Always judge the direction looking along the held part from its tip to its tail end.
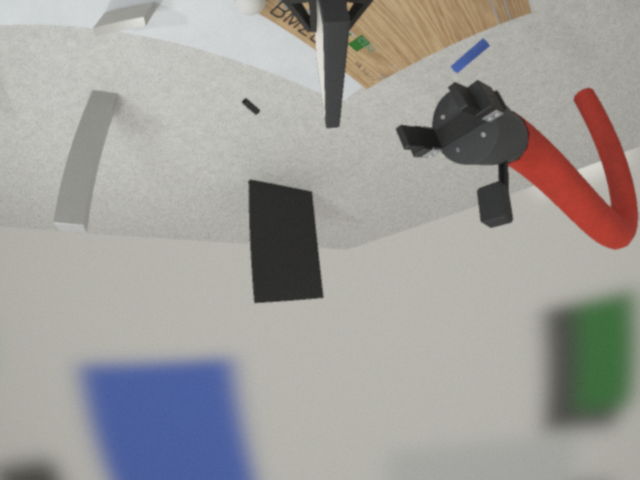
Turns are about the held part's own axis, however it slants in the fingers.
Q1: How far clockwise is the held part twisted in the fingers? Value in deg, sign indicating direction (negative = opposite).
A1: 7
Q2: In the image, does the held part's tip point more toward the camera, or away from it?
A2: Away
